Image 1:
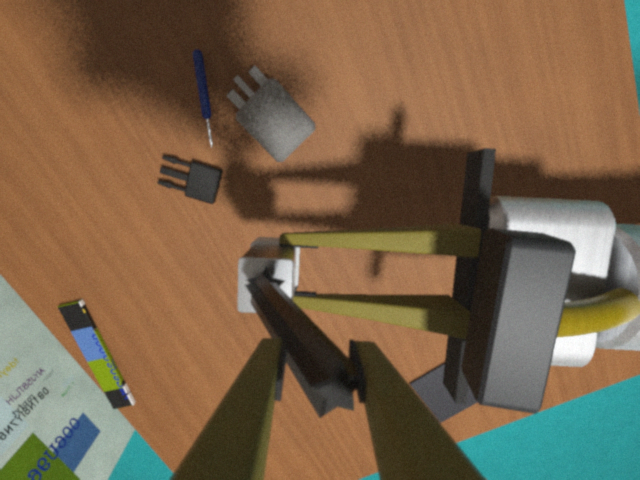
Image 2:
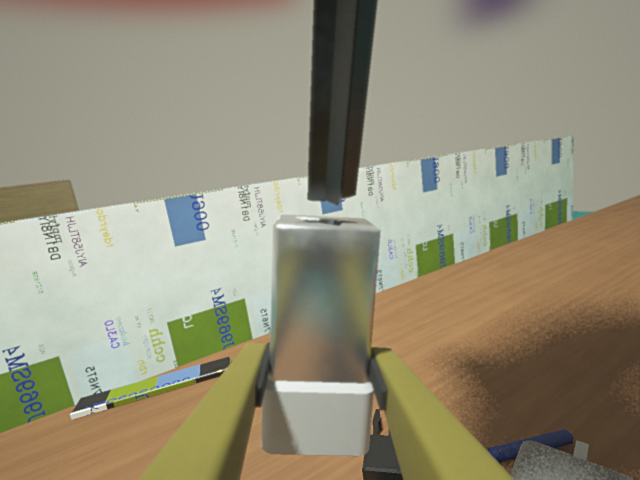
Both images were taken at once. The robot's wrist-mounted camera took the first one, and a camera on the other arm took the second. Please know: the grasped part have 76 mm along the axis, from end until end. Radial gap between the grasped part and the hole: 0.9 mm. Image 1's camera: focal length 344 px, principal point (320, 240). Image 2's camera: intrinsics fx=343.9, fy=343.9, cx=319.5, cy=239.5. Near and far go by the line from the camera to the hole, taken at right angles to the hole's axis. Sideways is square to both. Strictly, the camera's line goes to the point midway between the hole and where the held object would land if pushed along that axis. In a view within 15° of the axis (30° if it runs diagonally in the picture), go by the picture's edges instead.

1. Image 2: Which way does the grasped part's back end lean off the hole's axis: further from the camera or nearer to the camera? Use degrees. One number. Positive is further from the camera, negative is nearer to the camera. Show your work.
If it were straight, the grasped part would be seen about 87° from end-on
It's seen about 67° from end-on
Its back end leans 87 - 67 = 20° nearer to the camera, so its leading end points further from the camera
Answer: -20
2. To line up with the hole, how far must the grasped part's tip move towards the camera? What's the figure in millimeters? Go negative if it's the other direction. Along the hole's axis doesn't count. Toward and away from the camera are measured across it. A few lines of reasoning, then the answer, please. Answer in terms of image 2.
Image 2: leading end at (329, 196), hole at (325, 220)
Image 1: leading end at (260, 288), hole at (265, 286)
Let g be the gap along the axis, d the offset away from image 2's camera, and s the offset to the right in image 2
s ≈ 0.7 mm
In image 2 it looks 6.1 mm out along the axis: 0.99 g + 0.12 d = 6.1
In image 1 it looks -1.6 mm across the axis (right is positive): -0.94 d - 0.33 s = -1.6
Solving: g = 6.0 mm, d = 1.5 mm
Answer: 1.5
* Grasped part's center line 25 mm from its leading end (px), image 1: (275, 308)
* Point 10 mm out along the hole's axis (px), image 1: (262, 293)
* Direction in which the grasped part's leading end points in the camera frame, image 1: [-0.38, -0.15, 0.91]
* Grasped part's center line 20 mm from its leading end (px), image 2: (334, 114)
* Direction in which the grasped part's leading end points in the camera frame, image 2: [-0.05, 0.86, 0.51]
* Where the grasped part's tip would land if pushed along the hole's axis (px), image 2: (327, 220)
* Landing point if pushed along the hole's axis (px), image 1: (261, 284)
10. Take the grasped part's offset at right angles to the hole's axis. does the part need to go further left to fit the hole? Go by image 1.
no
